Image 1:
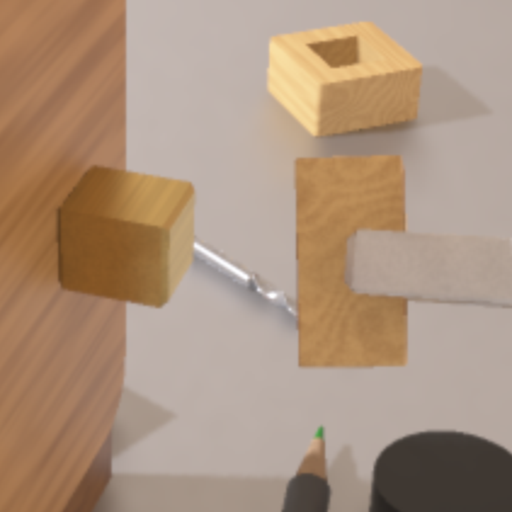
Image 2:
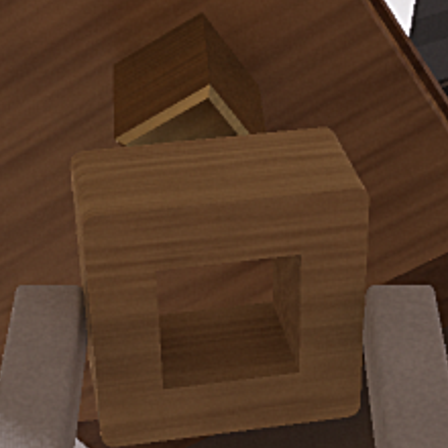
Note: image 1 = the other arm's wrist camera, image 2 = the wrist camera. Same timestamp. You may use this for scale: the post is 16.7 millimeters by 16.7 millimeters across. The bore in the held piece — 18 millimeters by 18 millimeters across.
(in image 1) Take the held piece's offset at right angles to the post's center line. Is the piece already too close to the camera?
No
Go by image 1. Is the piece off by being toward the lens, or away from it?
Away from the lens, 1 mm.
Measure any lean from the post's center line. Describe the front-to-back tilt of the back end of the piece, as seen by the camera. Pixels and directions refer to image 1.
Leaning away from the camera
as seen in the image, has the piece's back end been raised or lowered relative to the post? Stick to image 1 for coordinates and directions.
it's been raised.
